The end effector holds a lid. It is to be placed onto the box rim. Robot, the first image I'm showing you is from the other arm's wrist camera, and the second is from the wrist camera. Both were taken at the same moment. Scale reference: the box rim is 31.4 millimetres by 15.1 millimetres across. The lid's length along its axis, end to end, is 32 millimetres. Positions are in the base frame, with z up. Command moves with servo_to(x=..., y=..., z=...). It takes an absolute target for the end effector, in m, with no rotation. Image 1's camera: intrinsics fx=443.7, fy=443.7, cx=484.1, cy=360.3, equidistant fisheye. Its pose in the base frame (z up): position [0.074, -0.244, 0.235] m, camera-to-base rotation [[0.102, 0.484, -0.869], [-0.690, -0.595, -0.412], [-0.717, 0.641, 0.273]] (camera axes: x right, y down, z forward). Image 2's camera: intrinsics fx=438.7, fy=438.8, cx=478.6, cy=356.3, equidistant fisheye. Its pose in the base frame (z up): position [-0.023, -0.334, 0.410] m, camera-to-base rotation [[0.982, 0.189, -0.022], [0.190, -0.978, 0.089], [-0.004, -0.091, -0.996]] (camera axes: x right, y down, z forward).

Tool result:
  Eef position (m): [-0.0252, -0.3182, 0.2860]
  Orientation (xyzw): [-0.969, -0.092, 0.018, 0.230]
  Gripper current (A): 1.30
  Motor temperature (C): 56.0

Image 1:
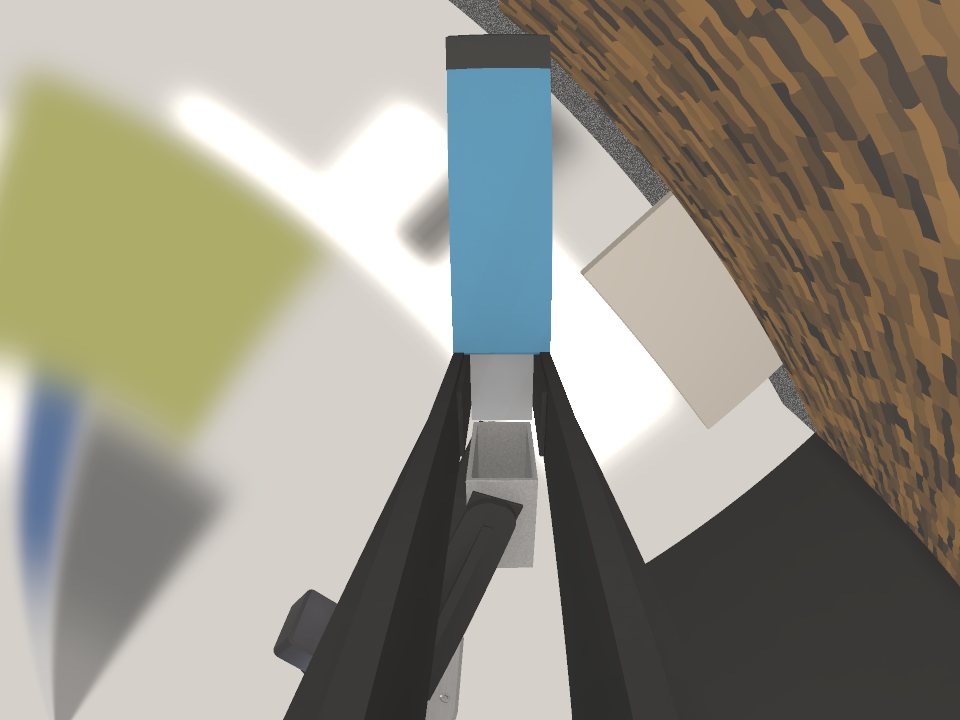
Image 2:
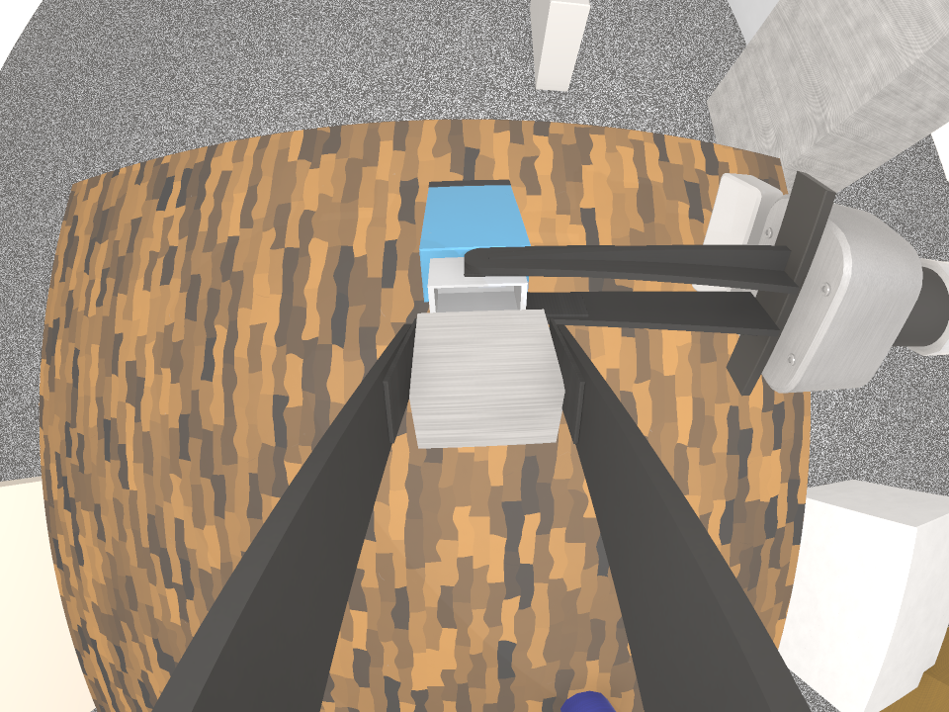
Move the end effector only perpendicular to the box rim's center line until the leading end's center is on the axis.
servo_to(x=-0.0253, y=-0.3182, z=0.2860)
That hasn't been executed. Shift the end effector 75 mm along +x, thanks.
servo_to(x=0.0498, y=-0.3182, z=0.2860)
